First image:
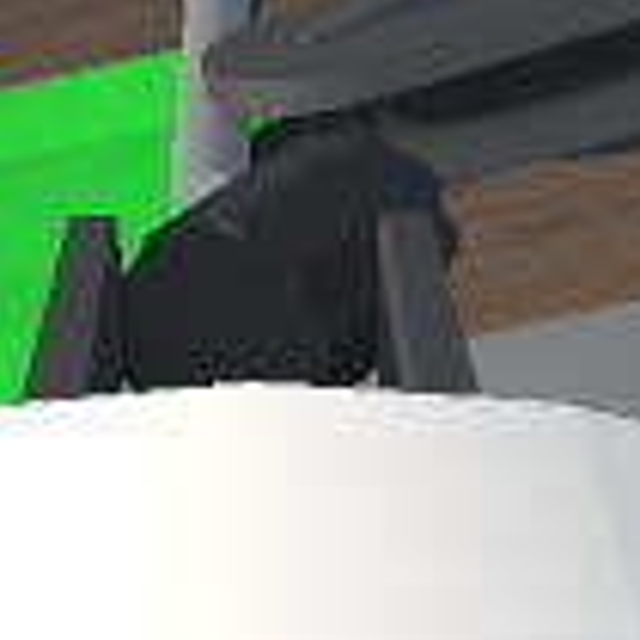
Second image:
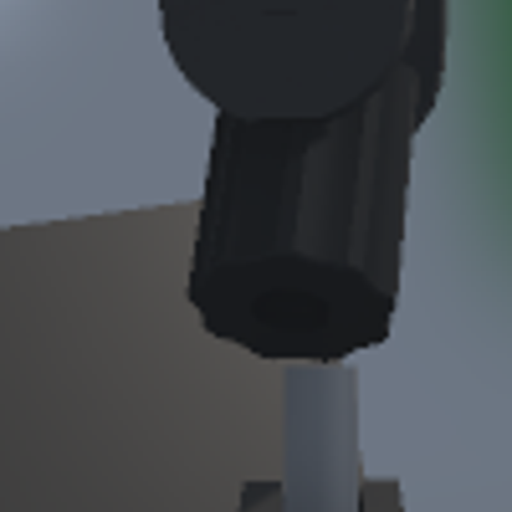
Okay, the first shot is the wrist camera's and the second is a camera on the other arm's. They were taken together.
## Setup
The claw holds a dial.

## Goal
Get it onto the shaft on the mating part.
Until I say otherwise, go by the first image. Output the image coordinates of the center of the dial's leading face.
(358, 232)
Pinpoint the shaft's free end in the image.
(210, 213)
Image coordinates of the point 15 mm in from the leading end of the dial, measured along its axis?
(265, 302)
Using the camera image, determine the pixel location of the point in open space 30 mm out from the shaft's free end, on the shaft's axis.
(203, 389)
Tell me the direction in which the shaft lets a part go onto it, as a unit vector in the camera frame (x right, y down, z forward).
[-0.04, -0.19, 0.98]
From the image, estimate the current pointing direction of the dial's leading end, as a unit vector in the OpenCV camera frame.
[0.42, -0.15, 0.90]
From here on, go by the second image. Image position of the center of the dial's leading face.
(291, 311)
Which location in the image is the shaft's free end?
(320, 367)
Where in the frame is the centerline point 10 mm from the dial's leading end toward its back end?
(305, 203)
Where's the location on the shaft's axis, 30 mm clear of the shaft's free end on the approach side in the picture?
(318, 5)
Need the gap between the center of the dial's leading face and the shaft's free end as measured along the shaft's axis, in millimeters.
3.6
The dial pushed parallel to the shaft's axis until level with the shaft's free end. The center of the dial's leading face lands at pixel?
(291, 358)
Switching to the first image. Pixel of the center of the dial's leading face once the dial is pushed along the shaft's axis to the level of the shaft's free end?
(356, 214)
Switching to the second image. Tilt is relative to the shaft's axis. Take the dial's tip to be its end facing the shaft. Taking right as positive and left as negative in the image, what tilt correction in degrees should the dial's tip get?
6°
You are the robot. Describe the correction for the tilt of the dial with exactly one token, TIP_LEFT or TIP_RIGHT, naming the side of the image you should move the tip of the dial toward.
TIP_RIGHT
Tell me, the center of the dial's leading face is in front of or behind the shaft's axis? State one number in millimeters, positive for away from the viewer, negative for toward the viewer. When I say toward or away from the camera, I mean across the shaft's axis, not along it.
-10.4
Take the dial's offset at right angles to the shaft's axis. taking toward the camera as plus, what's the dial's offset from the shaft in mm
+10.4 mm
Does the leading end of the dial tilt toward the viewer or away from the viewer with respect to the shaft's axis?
Toward
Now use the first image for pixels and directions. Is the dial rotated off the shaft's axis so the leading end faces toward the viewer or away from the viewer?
Away
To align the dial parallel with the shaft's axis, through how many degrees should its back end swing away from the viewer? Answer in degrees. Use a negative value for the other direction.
3
